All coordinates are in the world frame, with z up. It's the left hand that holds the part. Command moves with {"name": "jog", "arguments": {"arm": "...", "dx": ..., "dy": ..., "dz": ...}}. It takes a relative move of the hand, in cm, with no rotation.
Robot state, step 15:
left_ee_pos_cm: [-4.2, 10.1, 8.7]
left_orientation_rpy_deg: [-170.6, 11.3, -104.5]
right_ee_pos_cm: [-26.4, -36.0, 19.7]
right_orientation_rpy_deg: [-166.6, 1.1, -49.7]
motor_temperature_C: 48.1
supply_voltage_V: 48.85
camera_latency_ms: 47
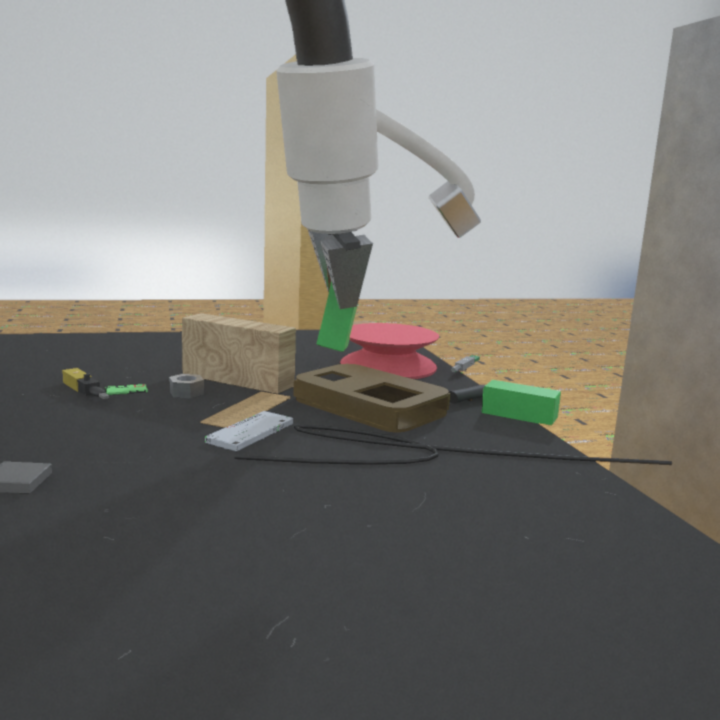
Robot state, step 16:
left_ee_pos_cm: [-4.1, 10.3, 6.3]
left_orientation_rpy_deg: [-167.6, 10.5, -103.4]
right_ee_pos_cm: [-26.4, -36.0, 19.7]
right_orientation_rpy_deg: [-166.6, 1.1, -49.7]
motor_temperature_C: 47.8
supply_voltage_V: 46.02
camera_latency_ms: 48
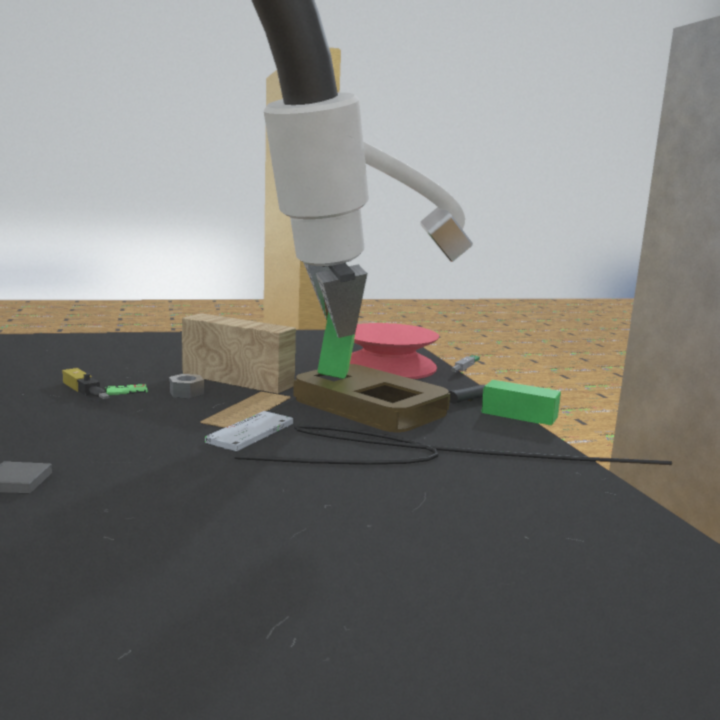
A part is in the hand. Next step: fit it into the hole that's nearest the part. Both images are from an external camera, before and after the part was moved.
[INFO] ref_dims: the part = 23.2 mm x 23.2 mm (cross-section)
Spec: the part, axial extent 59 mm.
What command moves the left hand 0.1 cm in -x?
{"name": "jog", "arguments": {"arm": "left", "dx": -0.1, "dy": 0.0, "dz": 0.0}}

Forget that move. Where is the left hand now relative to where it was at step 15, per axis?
[0.1, 0.2, -2.4]
